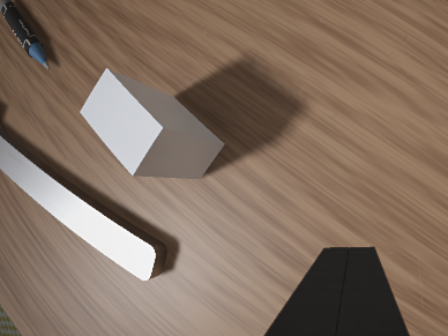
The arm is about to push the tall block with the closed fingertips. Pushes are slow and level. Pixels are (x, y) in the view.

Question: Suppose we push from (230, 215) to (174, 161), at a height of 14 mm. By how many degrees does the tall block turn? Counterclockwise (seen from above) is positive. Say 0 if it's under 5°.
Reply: -21
